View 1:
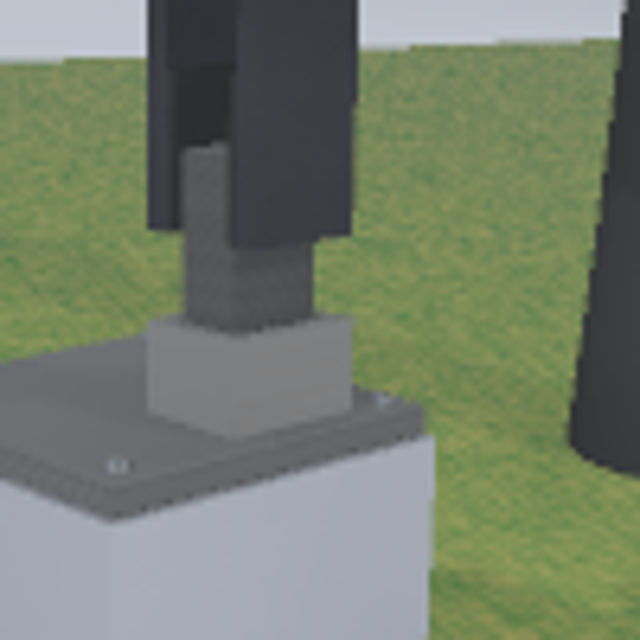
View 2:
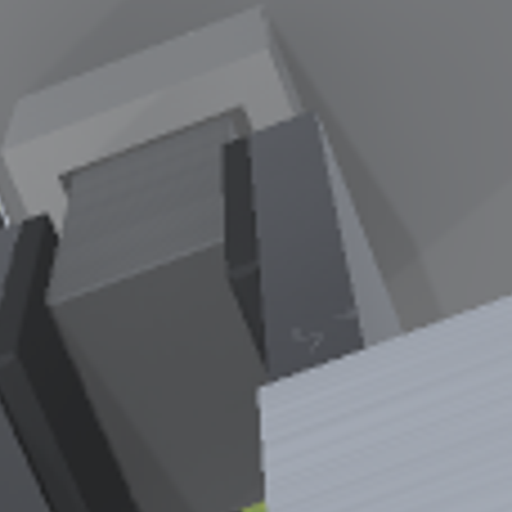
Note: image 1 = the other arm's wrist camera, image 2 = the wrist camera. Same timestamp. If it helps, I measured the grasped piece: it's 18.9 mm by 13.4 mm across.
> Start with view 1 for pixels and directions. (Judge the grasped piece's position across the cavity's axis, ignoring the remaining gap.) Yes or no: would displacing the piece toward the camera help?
No
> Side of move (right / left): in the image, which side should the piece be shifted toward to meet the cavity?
Right
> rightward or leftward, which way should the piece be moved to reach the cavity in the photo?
rightward
